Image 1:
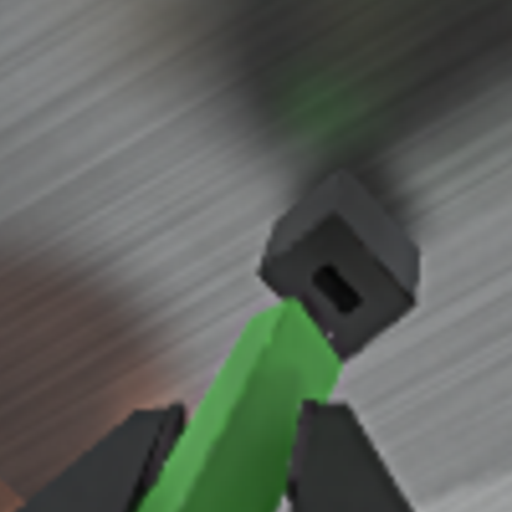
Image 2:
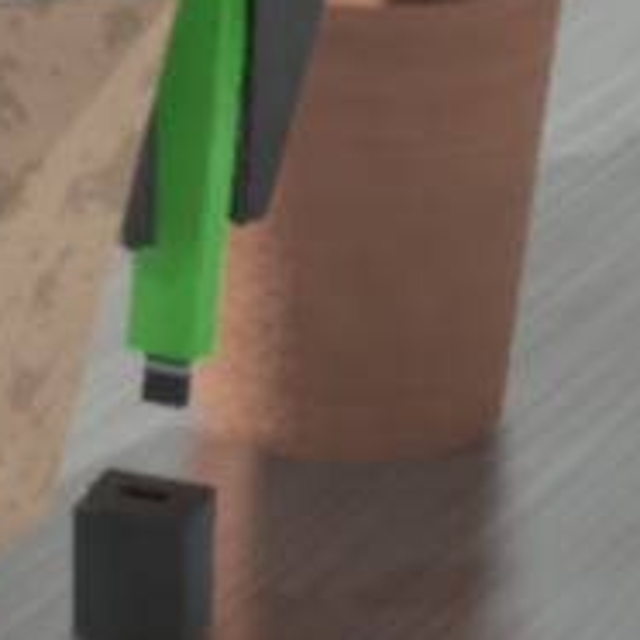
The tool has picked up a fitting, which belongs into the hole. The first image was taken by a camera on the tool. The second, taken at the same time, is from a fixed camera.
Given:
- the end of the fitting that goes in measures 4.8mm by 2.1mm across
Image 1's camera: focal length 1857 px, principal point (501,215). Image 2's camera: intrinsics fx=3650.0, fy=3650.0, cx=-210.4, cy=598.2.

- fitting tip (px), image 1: (310,316)
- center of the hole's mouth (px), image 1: (336,289)
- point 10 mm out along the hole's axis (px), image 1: (328,326)
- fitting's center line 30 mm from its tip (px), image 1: (215,501)
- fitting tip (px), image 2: (164,403)
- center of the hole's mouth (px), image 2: (144,493)
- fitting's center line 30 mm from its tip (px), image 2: (191,107)
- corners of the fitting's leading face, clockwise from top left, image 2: (138,401), (148,397), (190,406), (180,409)
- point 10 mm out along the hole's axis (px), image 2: (146,404)
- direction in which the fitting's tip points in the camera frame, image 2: [-0.06, 0.95, 0.30]
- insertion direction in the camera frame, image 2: [0.03, 0.89, 0.46]
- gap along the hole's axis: 10.2 mm
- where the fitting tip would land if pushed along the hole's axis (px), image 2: (162,494)
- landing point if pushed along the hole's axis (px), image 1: (320,279)
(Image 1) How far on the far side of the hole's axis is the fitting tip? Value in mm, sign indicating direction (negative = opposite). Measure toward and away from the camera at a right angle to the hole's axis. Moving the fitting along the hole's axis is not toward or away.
-0.6
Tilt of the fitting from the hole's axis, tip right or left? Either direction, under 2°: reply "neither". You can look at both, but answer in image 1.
right
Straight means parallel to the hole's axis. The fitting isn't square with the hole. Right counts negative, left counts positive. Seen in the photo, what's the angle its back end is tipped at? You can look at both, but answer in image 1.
6.7°
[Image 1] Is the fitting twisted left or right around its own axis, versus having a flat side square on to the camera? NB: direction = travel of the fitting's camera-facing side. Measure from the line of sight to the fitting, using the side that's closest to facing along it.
right
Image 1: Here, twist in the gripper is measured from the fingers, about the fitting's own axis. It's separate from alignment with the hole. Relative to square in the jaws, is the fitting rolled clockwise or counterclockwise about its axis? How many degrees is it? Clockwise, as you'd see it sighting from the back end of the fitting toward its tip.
counterclockwise, 30.9°
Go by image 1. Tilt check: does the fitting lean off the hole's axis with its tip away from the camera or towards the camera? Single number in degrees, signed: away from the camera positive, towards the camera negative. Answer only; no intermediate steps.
-9.2
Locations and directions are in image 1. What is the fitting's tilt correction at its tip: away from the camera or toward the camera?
The tip needs 9.2° away from the camera.
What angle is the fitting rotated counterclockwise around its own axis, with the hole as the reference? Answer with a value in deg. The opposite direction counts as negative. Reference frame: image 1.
-7.5
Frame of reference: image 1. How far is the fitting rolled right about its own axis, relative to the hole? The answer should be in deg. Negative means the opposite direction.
7.5
